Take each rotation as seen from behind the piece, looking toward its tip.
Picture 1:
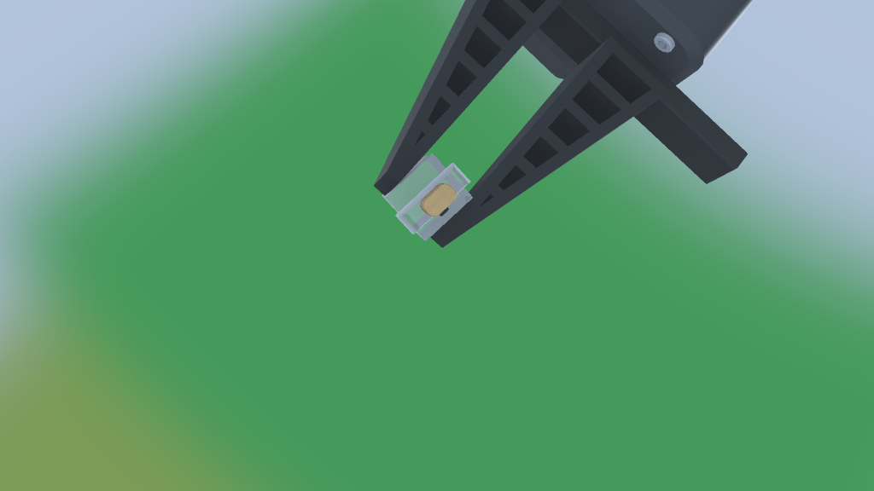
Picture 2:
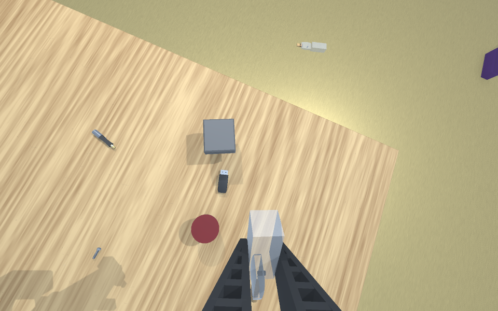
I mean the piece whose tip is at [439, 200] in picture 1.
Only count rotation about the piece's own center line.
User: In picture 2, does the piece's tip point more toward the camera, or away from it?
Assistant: away

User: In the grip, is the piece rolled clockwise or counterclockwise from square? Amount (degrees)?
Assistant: 5° counterclockwise

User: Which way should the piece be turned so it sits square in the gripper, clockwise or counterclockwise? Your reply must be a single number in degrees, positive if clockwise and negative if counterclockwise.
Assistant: 5
